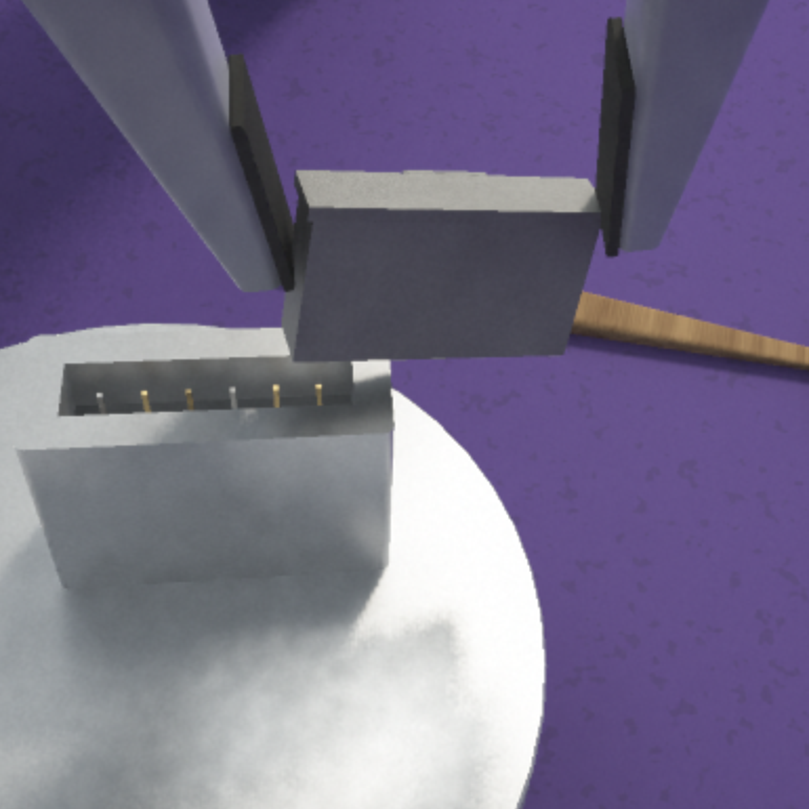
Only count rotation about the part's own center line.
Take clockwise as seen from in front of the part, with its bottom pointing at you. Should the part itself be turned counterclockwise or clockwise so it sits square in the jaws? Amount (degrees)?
13 deg counterclockwise
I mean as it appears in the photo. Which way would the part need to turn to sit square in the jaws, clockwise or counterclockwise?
Clockwise
